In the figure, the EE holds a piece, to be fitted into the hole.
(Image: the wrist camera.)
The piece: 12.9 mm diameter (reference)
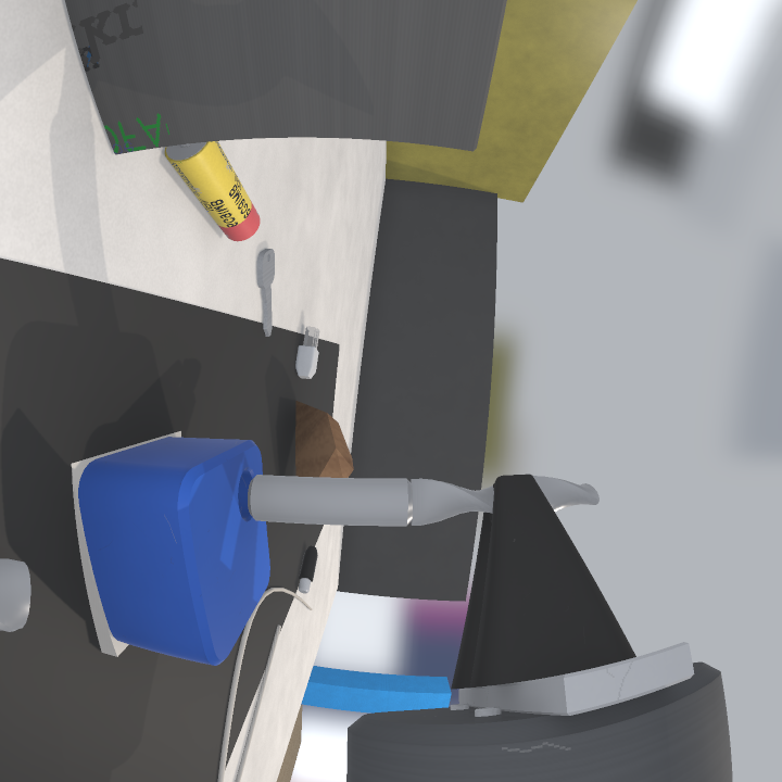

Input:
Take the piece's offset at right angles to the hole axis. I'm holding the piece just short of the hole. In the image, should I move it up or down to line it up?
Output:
up
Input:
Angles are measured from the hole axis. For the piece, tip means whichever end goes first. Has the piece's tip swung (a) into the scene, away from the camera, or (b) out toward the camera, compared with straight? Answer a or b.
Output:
b
